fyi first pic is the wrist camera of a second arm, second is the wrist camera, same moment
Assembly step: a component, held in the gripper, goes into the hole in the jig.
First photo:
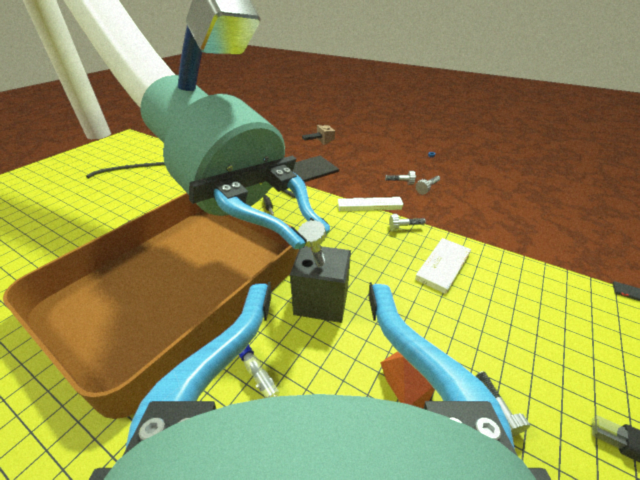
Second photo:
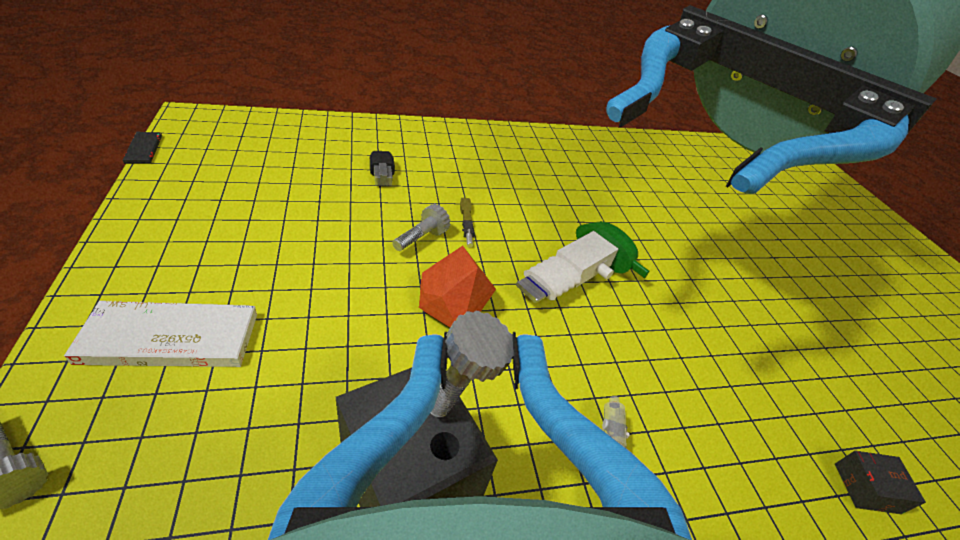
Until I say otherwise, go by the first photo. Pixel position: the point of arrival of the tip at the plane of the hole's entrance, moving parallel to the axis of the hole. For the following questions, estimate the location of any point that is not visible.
(320,267)
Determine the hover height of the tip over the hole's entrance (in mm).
5 mm
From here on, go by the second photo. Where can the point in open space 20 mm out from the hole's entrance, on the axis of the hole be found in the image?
(451,413)
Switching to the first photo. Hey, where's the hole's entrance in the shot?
(307,263)
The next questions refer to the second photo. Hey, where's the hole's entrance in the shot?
(444,445)
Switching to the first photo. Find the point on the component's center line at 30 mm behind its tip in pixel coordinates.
(313,238)
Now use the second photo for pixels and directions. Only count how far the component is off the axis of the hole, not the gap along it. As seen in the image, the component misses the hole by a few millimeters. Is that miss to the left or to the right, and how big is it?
To the left, 5 mm
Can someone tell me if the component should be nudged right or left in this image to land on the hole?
It should be nudged right.
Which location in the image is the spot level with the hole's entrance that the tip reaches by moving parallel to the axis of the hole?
(436,414)
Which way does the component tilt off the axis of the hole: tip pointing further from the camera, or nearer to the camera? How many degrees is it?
Nearer, 2.1°
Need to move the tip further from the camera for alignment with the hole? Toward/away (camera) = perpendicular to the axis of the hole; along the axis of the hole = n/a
No
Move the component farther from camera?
No
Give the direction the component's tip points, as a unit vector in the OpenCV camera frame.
[-0.39, 0.67, 0.63]
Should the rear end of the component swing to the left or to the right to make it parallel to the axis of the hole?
Left
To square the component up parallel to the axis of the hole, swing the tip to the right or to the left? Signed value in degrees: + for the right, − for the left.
14.2
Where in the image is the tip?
(437,406)
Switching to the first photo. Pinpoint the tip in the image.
(320,262)
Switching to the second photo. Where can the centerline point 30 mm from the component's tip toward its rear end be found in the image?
(472,355)
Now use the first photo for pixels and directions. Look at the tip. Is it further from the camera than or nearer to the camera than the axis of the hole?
Nearer
